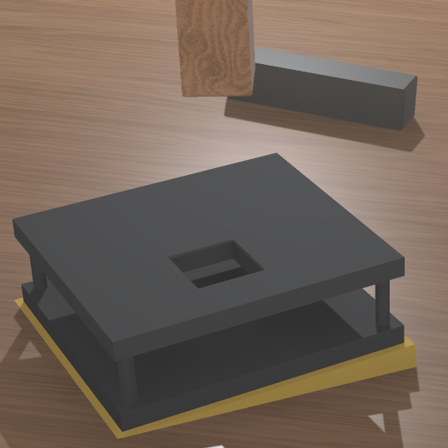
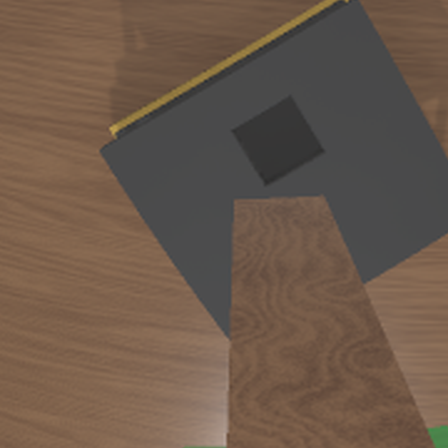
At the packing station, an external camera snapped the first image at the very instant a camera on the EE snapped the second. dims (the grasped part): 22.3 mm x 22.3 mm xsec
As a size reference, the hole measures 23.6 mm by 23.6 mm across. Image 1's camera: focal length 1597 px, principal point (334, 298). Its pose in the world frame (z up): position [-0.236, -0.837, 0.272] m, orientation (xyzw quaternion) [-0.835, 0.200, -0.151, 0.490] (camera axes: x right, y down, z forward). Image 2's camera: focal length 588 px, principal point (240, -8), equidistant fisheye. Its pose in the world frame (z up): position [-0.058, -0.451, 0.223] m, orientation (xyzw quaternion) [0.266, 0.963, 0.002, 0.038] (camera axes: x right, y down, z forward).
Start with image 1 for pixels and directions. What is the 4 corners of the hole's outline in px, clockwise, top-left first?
(169, 257), (232, 240), (262, 269), (198, 287)
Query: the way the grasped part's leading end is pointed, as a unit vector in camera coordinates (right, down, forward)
[0.02, 0.86, 0.51]
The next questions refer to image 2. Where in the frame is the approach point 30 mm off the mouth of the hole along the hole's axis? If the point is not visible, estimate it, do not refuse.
(285, 164)
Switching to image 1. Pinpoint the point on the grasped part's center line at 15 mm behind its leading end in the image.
(216, 40)
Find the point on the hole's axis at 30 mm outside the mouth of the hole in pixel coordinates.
(210, 183)
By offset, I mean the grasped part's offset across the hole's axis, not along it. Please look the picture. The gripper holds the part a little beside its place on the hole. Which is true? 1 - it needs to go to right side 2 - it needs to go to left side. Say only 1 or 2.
2
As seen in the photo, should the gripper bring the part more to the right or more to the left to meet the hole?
It should bring it more to the left.
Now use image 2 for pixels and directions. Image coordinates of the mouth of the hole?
(278, 141)
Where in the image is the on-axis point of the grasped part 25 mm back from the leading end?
(287, 281)
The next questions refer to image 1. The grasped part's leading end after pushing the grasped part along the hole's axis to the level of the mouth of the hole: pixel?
(229, 247)
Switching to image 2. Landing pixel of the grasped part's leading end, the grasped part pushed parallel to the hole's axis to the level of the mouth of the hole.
(268, 171)
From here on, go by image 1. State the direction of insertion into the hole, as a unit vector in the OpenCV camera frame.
[0.02, 0.86, 0.51]
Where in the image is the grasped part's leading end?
(219, 83)
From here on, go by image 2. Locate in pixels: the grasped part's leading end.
(279, 237)
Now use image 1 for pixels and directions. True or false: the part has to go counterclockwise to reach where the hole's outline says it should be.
True.
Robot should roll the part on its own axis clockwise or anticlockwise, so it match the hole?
anticlockwise
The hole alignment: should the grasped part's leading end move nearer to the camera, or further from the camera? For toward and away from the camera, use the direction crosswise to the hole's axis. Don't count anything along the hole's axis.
Nearer
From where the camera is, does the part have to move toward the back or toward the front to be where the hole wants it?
front
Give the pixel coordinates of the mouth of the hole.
(215, 263)
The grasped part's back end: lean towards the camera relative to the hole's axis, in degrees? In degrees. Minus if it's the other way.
0
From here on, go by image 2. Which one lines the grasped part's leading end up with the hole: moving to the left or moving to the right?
Right
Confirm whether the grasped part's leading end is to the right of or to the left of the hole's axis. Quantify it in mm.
6 mm left
